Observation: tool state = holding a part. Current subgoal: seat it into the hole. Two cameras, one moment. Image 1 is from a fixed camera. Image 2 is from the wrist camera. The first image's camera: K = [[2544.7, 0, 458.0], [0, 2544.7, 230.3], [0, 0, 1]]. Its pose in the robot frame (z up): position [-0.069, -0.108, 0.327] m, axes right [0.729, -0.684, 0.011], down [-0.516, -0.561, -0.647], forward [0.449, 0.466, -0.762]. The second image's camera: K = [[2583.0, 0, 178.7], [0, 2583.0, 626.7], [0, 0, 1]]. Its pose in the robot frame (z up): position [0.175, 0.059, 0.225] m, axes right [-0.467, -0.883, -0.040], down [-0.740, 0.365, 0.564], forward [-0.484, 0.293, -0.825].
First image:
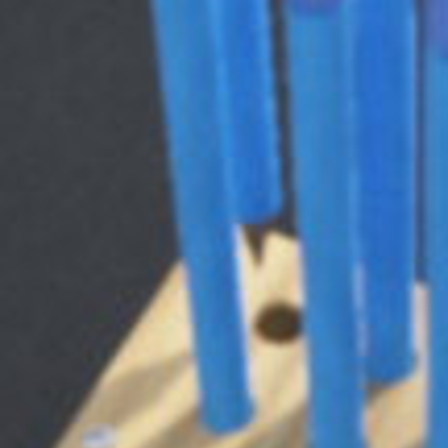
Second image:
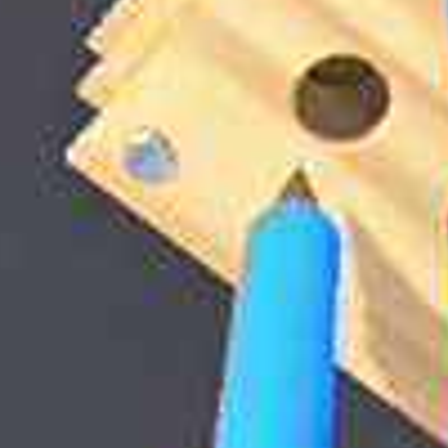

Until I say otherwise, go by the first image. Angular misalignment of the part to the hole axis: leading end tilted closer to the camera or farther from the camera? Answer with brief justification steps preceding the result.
If it were straight, the part would be seen about 40° from end-on
It's seen about 42° from end-on
Its rear end leans 42 - 40 = 2° farther from the camera, so its leading end points closer to the camera
=> closer
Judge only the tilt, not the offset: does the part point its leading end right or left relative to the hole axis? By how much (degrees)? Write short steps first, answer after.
Leading end at [258, 267]
50 mm back along its center line: [239, 39]
If it were straight, that would be at [241, 49]
The difference has a component of 1.4 px left
At about 6.87 px/mm, that's 1.4 / 6.87 = 0.2 mm
Its rear end leans asin(0.2 / 50) = 0° that way
=> 0 degrees
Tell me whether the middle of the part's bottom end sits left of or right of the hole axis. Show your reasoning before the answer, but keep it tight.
Leading end at [258, 267], hole at [280, 322]
Gap along the axis ≈ 10.2 mm
Pushed straight in, it lands at [261, 306]
Its miss has a component of 17.5 px left
Scale that way ≈ 6.14 px/mm
Offset = 17.5 / 6.14 = 2.9 mm
=> left
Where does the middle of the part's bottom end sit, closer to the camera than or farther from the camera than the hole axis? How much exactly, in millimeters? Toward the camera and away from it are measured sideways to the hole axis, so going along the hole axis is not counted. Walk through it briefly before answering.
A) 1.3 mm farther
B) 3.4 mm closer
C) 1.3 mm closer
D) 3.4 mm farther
The first image: leading end at [258, 267], hole at [280, 322]
The second image: leading end at [299, 171], hole at [343, 103]
Let g be the gap along the axis, d the offset away from the first image's camera, and s the offset to the right in the first image
s ≈ -2.9 mm
In the first image it looks 9.1 mm out along the axis: 0.62 g + 0.78 d = 9.1
In the second image it looks -4.0 mm across the axis (right is positive): -0.97 d + 0.23 s = -4.0
Solving: g = 10.4 mm, d = 3.4 mm
=> D
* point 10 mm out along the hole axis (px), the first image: [277, 283]
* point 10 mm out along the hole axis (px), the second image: [344, 148]
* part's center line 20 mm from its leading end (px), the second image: [289, 271]
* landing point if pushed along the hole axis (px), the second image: [299, 125]
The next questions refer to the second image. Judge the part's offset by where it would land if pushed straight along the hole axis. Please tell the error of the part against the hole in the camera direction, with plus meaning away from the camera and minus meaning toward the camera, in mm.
+2.1 mm
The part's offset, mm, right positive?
-4.0 mm
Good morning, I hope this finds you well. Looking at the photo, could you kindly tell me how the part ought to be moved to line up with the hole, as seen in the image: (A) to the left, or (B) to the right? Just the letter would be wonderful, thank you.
B
